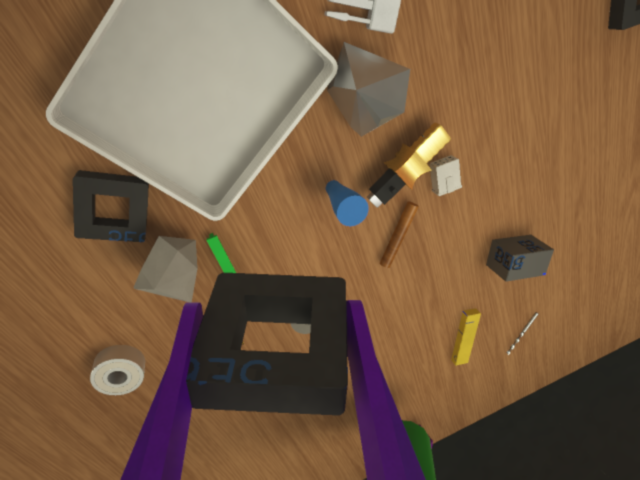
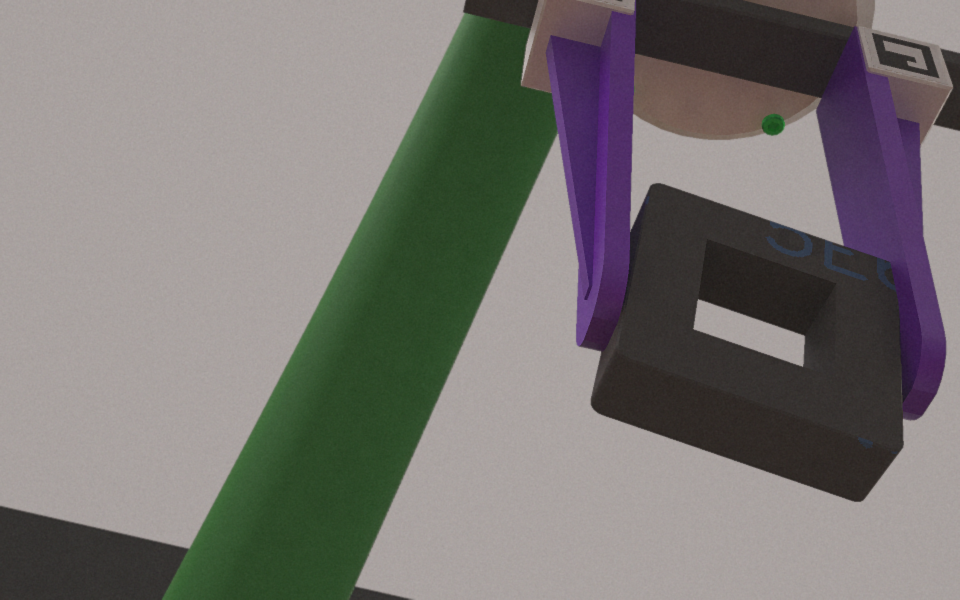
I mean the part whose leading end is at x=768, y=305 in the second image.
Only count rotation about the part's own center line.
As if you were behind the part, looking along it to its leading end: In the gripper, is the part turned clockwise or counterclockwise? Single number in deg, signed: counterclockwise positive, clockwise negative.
6.9

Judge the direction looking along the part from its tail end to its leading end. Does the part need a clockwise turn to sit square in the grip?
Yes
